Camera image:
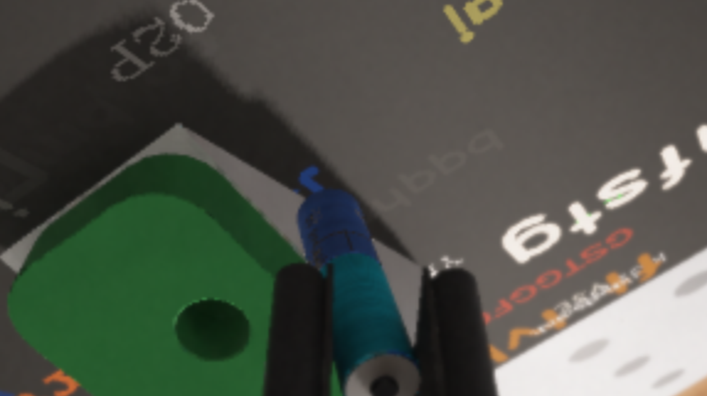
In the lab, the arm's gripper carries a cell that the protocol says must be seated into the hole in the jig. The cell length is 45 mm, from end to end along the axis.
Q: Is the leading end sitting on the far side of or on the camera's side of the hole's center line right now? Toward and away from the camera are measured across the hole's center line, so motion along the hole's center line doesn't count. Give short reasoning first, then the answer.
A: Leading end at (328, 215), hole at (212, 330)
Gap along the axis ≈ 0.9 mm
Pushed straight in, it lands at (328, 213)
Its miss has a component of 129.9 px towards the camera
Scale that way ≈ 4.93 px/mm
Offset = 129.9 / 4.93 = 26.3 mm
=> camera's side

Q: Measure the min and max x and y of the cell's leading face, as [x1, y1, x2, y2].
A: [297, 188, 358, 242]

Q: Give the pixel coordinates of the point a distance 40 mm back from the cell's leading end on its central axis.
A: (376, 365)

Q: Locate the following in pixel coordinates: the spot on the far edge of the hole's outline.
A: (210, 359)

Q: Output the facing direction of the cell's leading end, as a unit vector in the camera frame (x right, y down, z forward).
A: [-0.26, -0.51, 0.82]

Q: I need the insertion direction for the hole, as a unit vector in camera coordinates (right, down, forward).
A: [-0.10, -0.51, 0.85]

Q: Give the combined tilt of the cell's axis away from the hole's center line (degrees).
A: 10 deg
